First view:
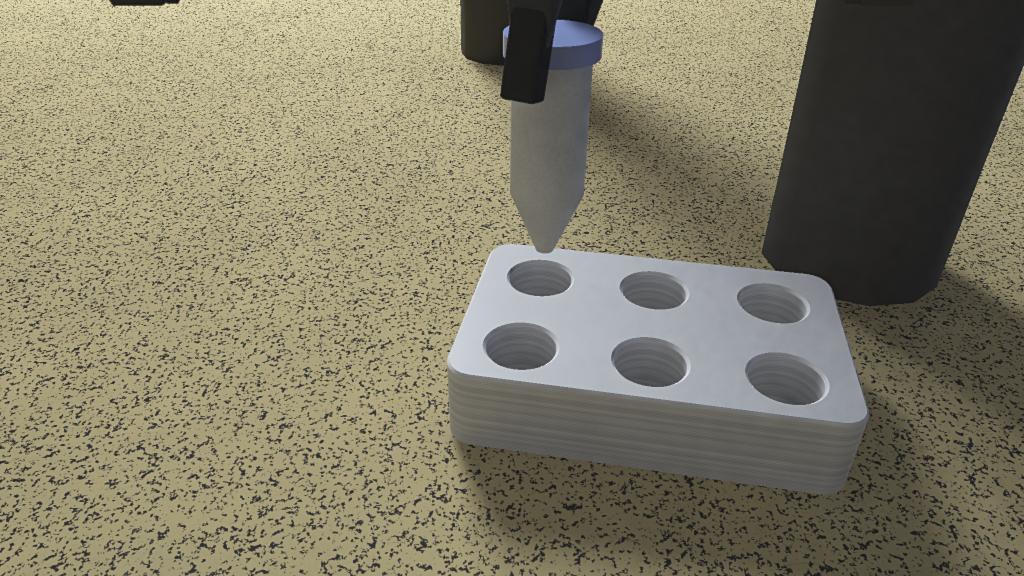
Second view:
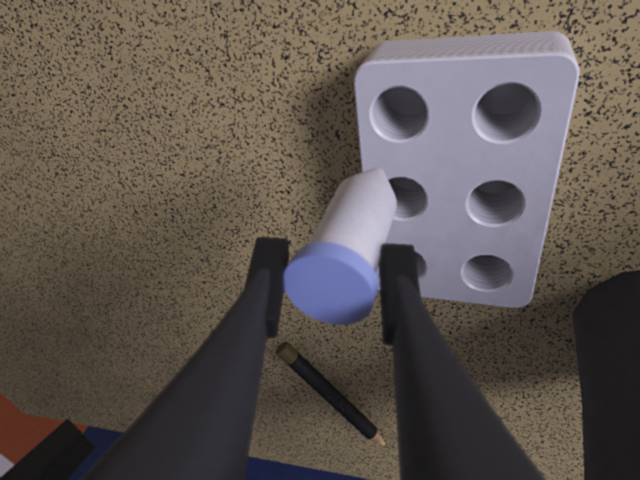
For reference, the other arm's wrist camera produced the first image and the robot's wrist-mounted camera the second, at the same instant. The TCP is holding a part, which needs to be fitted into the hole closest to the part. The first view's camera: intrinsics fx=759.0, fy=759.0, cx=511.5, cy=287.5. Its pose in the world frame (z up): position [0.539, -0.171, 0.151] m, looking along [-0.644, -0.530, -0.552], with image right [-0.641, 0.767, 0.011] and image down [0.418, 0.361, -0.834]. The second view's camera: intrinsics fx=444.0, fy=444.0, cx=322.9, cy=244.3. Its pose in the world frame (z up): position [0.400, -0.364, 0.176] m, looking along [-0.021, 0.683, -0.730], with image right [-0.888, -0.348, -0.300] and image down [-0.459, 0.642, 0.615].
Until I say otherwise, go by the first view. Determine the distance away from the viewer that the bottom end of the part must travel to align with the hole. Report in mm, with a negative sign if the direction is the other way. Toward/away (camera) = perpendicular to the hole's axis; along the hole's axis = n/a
2.1
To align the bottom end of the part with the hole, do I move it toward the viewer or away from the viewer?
Away
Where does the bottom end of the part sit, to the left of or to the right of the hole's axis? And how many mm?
6.0 mm right
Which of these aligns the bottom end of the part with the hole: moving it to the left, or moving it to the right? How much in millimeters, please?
6.0 mm left
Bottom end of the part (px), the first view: (544,249)
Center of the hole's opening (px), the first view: (521,345)
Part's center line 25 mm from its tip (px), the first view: (547,166)
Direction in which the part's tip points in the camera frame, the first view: [-0.01, 0.83, 0.55]
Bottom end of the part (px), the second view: (377,173)
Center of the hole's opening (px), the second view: (398,115)
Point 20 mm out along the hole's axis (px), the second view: (389,137)
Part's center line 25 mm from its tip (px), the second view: (360,214)
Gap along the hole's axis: 35.8 mm
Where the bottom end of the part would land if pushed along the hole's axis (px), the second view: (396,130)
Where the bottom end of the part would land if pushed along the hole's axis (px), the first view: (540,350)
